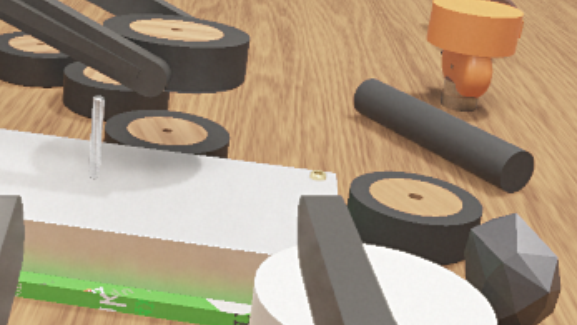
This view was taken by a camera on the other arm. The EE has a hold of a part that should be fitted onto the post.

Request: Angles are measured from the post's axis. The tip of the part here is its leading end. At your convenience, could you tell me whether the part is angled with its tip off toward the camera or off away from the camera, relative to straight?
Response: Toward
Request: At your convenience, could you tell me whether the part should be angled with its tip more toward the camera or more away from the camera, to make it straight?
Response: Away
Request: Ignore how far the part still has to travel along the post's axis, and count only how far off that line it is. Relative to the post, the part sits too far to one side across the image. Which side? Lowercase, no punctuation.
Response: right
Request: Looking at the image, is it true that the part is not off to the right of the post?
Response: No
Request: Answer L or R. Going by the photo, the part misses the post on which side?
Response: R
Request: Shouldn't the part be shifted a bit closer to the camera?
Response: Yes
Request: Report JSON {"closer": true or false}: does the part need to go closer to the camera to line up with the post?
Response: {"closer": true}
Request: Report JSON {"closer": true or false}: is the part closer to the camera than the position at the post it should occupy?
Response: {"closer": false}
